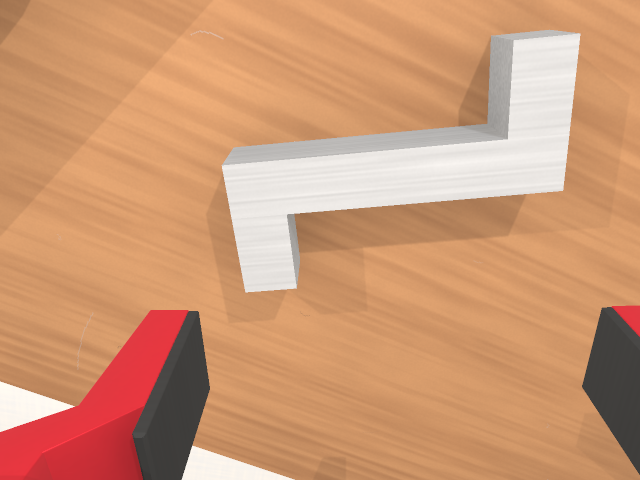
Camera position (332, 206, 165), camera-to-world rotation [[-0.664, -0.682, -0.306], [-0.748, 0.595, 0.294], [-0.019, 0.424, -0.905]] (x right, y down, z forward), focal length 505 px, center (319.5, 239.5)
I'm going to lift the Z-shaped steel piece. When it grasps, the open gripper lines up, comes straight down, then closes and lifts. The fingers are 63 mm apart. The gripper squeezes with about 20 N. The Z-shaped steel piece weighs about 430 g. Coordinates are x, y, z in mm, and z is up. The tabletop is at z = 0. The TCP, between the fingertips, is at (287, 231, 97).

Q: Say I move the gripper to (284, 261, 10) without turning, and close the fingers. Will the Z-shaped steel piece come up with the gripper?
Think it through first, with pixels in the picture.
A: Open fingertips: (207, 241) and (392, 239)
Their height above the table: 10 mm
Way in: clear.
The fingers overlap it by 11 mm from their tips.
Width at the pads: 18 mm
Once gripped, the pads press on it head-on.
Weight: about 430 g
Center of mass: (389, 167), 47 mm horizontally from the middle of where it's gripped
The pads can hold that.
Answer: Yes
